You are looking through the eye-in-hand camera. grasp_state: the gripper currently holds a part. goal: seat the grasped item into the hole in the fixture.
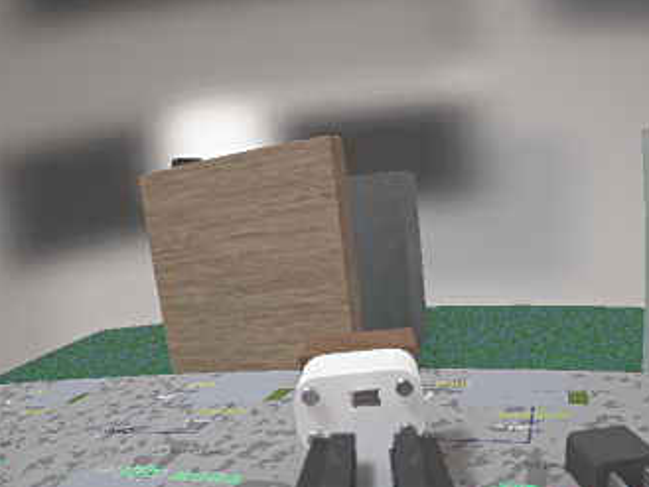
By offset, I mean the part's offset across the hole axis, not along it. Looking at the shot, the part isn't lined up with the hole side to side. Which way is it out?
Right

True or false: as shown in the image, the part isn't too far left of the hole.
True

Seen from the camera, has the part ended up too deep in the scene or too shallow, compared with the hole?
Too deep

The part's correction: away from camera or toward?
Toward the camera.

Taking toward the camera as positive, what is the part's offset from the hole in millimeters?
-2.5 mm
